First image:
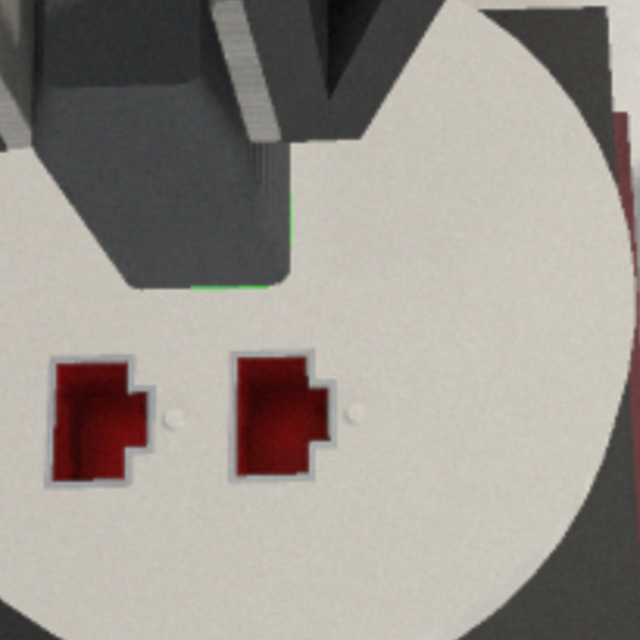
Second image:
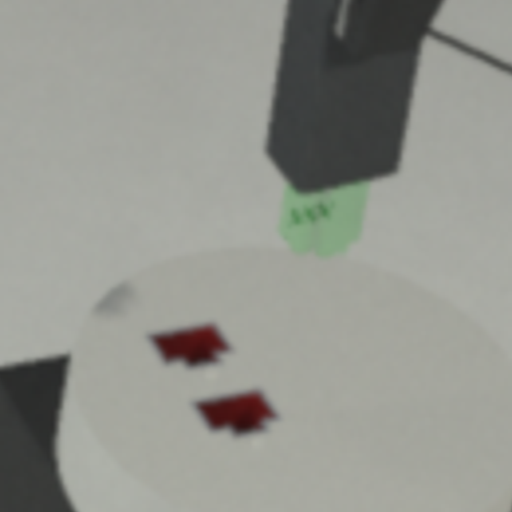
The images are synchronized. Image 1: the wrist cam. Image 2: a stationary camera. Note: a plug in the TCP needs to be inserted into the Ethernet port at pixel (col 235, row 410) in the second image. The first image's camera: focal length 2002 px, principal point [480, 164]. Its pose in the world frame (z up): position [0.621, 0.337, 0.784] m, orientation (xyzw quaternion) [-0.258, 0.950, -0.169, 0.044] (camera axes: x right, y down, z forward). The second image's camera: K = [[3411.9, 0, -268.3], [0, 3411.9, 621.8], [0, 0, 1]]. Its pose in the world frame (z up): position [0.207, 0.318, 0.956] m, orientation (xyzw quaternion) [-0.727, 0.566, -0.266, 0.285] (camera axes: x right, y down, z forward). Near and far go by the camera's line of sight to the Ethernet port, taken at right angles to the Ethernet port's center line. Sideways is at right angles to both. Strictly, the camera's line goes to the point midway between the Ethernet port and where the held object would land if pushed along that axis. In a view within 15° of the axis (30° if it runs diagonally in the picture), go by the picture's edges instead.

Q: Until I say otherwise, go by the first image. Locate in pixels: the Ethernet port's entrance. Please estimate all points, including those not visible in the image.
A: [272, 415]
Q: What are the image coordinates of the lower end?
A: [229, 225]
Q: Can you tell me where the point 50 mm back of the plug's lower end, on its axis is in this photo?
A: [138, 19]
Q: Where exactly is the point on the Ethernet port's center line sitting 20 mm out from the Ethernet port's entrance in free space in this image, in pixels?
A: [252, 367]
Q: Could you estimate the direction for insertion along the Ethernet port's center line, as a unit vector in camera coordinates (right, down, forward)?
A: [0.00, 0.34, 0.94]
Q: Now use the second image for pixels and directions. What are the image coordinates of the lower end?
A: [318, 236]
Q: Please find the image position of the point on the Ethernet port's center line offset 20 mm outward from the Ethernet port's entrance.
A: [255, 319]
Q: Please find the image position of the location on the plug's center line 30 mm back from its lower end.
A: [343, 87]
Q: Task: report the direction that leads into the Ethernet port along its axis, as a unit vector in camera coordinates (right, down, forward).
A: [-0.06, 0.72, 0.70]
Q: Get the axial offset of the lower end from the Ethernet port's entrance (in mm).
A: 35.2 mm
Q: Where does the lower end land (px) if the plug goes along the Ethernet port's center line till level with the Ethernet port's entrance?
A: [281, 400]
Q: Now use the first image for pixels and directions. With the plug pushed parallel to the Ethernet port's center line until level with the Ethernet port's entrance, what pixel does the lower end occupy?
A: [268, 332]
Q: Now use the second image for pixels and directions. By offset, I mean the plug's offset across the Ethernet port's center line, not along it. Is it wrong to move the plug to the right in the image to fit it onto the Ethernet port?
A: Yes
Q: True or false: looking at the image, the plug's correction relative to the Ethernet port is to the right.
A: False
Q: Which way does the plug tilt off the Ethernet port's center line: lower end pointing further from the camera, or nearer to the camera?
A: further
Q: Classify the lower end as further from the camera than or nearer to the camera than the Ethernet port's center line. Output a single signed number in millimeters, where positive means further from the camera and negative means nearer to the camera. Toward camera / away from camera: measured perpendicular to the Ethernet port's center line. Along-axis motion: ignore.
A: 5.3
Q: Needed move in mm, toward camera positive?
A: 5.3 mm
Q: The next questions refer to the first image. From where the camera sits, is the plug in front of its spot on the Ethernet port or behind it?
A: behind
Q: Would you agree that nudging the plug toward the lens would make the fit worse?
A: No
